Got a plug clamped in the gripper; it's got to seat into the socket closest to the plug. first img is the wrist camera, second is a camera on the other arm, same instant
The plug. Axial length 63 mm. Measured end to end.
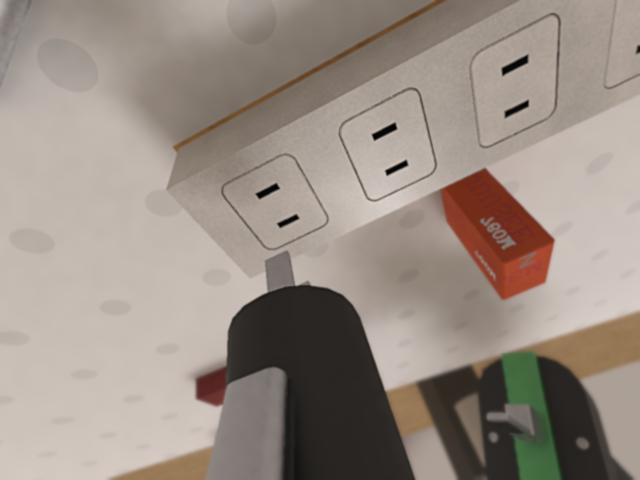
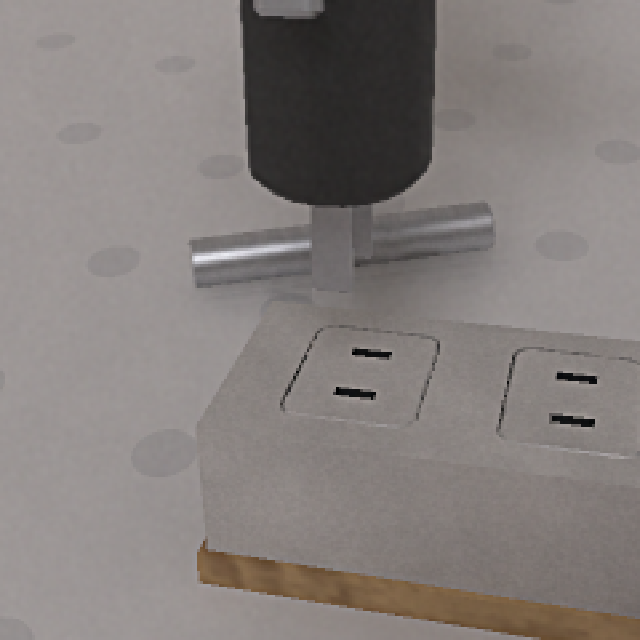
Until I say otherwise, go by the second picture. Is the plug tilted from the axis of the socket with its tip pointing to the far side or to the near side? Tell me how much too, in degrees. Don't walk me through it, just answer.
0.8 degrees to the near side
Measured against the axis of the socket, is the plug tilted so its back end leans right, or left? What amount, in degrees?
0.5 degrees right
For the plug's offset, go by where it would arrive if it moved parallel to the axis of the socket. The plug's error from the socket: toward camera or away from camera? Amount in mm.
Toward camera, 4 mm.
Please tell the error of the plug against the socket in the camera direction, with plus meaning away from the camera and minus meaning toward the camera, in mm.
-4 mm
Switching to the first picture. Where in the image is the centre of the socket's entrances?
x=278, y=206
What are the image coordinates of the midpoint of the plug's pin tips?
x=288, y=271
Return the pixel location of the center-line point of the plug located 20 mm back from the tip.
x=298, y=335
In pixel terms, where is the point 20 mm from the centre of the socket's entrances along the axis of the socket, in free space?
x=285, y=250
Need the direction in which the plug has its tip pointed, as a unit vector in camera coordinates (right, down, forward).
[-0.18, -0.62, 0.76]
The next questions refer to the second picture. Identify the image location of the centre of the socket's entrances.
x=363, y=372
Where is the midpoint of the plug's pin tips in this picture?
x=343, y=272
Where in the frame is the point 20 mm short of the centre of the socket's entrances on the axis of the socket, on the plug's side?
x=362, y=273
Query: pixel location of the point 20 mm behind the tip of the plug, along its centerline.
x=341, y=158
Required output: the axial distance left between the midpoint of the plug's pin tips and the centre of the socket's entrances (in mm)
23
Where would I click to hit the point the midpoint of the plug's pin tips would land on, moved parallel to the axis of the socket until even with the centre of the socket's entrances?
x=345, y=387
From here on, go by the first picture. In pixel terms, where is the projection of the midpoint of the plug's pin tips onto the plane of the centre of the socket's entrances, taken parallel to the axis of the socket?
x=280, y=220
